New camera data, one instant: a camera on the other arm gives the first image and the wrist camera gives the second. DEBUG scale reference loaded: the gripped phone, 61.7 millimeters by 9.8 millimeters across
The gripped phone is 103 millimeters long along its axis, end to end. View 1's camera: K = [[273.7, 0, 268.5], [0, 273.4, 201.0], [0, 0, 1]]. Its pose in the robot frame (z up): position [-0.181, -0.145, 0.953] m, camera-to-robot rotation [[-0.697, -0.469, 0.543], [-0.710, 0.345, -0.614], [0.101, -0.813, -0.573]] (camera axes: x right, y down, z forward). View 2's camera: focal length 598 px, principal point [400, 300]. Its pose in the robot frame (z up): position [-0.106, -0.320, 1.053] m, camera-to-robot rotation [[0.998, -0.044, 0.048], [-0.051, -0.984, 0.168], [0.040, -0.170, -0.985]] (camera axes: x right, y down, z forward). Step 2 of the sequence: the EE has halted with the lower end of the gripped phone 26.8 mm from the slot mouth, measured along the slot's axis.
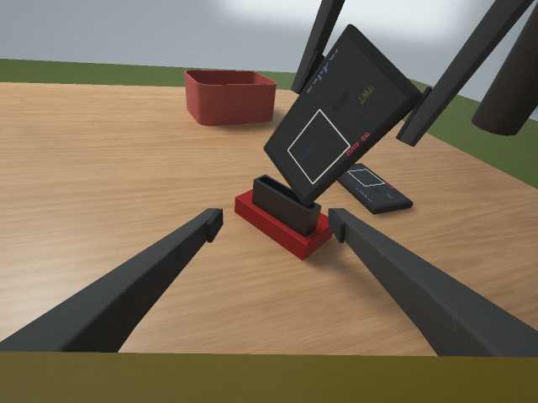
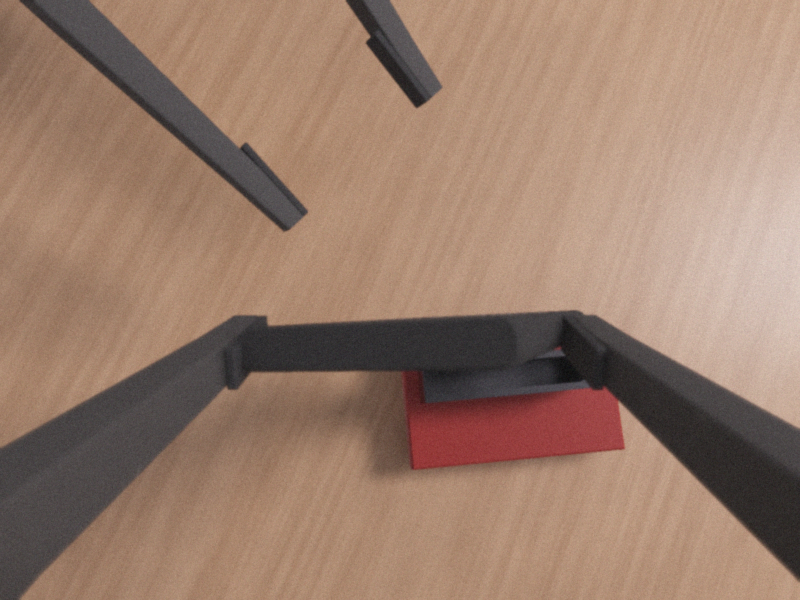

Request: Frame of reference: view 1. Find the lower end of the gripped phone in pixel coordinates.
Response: [286, 175]

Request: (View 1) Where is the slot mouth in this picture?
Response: [286, 191]

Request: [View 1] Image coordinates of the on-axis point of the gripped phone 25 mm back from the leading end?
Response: [303, 154]

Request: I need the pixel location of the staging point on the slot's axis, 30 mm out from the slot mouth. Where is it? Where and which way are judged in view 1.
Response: [290, 162]

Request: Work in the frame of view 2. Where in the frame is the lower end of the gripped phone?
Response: [496, 327]

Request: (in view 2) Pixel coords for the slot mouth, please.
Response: [509, 374]

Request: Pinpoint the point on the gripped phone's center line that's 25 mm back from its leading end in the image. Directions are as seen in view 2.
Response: [476, 330]

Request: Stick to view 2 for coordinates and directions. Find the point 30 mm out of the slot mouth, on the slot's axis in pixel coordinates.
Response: [529, 370]

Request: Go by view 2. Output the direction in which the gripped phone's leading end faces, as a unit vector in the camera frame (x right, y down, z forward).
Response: [0.40, 0.01, 0.92]

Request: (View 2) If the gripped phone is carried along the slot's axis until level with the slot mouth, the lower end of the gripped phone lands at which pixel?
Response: [483, 336]

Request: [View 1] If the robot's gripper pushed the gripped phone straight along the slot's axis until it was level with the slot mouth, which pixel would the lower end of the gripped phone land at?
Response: [281, 202]

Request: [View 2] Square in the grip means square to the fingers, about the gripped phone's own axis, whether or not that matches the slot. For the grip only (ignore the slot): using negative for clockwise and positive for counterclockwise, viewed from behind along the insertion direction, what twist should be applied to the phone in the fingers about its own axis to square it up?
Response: -2.9°

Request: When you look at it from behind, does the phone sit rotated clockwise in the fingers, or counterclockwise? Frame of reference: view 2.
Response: counterclockwise

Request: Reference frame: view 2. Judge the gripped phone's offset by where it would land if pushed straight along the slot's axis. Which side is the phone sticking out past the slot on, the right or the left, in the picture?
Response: left

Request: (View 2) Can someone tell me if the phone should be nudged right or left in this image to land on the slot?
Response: It should be nudged right.

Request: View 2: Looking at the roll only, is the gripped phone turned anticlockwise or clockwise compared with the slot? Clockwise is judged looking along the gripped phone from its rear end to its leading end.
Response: clockwise

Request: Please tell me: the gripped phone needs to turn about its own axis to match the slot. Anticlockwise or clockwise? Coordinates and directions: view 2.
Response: anticlockwise

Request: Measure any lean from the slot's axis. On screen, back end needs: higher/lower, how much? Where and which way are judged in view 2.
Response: Higher, 8.6°

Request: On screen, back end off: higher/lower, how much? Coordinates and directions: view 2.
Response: Lower, 8.6°

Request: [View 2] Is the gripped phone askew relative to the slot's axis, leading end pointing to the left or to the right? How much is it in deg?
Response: right, 25.8 degrees

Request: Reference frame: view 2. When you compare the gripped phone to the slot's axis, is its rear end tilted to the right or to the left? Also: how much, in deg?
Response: left, 25.8 degrees

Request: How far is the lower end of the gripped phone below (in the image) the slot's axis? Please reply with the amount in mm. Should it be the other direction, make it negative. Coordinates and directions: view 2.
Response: -15.1

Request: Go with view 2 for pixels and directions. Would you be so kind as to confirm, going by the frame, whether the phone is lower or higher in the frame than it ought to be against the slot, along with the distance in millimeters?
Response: Higher, 15.1 mm
